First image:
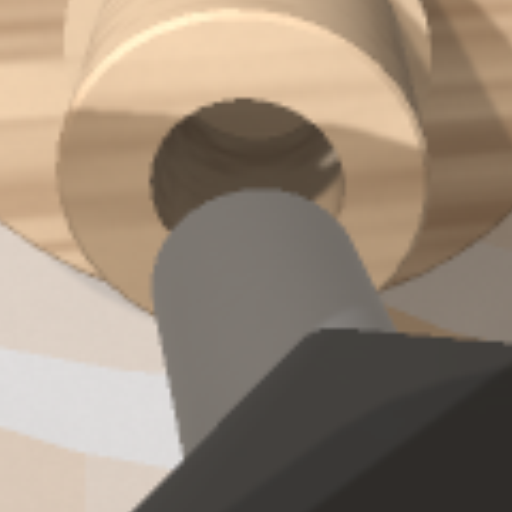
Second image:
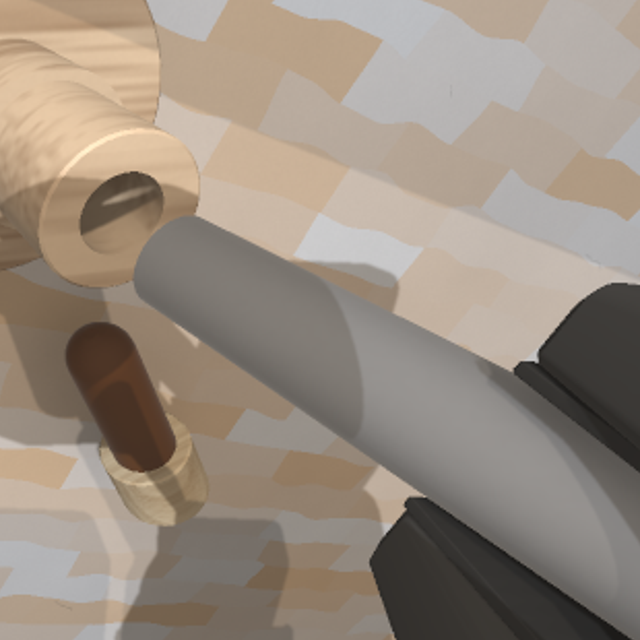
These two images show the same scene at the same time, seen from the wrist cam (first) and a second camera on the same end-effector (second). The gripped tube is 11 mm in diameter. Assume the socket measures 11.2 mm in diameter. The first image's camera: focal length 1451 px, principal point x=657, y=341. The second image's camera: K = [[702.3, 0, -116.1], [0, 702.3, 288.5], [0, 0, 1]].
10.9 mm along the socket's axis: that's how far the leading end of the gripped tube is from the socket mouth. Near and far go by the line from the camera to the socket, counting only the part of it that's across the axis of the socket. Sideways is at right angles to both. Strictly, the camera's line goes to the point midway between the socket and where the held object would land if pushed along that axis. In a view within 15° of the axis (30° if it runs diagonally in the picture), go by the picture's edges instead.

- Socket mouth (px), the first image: x=249, y=187
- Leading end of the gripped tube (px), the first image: x=258, y=284
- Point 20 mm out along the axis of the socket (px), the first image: x=243, y=360
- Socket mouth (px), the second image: x=121, y=214
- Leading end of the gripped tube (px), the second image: x=174, y=261
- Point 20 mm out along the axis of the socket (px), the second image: x=222, y=298
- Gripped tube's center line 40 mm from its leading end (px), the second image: x=609, y=518
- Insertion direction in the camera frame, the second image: [-0.22, -0.50, 0.83]
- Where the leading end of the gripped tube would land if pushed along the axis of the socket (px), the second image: x=124, y=220
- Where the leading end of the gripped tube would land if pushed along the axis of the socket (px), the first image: x=260, y=198
